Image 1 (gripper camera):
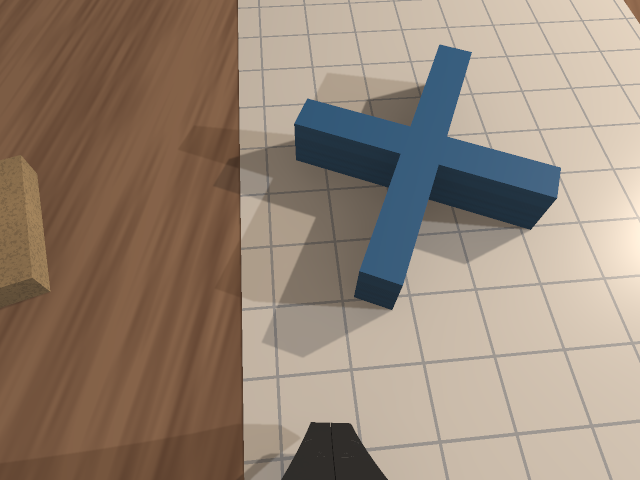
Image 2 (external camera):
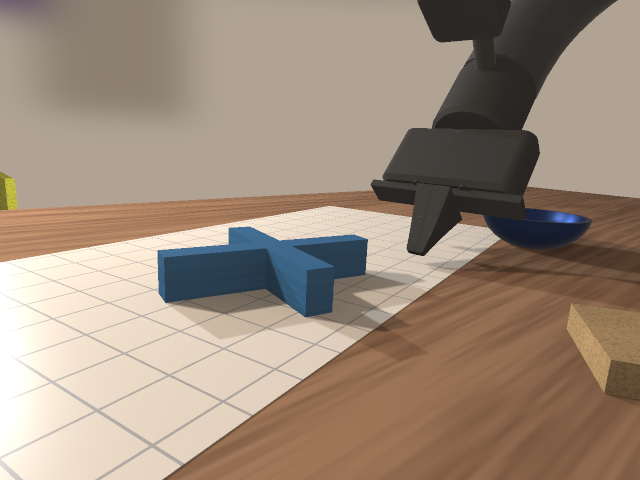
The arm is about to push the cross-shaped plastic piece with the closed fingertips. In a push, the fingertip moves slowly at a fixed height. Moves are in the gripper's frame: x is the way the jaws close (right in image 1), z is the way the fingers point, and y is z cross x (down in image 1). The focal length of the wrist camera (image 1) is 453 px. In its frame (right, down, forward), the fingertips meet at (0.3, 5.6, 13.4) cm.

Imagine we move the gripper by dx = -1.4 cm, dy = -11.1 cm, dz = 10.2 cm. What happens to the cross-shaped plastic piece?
It slides, and turns clockwise by about 25° (seen from above).

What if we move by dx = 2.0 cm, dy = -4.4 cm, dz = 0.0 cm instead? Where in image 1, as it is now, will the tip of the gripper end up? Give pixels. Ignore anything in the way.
(410, 289)
